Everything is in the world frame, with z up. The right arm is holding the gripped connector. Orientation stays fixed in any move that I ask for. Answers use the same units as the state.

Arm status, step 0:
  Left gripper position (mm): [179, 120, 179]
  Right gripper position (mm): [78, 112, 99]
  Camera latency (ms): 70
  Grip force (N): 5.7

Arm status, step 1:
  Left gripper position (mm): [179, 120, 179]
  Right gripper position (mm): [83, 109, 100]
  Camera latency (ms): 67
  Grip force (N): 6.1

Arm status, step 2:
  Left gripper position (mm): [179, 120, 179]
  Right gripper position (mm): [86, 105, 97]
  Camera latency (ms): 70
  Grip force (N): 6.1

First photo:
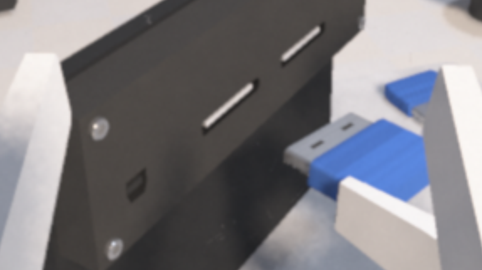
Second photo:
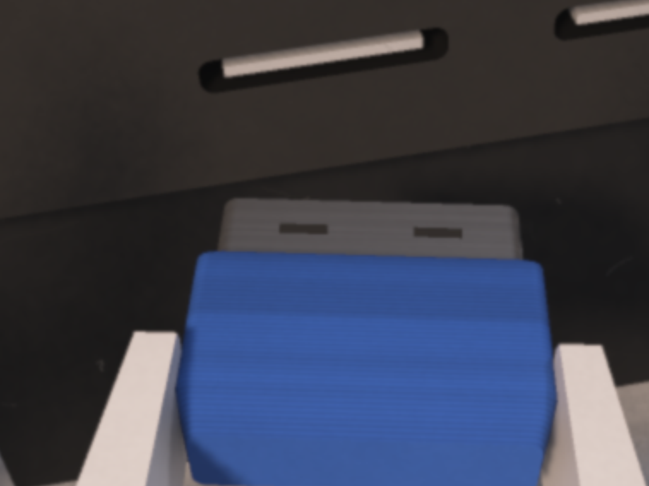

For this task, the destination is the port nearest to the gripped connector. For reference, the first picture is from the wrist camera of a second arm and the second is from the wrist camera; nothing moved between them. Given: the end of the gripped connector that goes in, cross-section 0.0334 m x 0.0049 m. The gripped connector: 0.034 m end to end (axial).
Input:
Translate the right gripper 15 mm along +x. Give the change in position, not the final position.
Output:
[15, 0, 0]
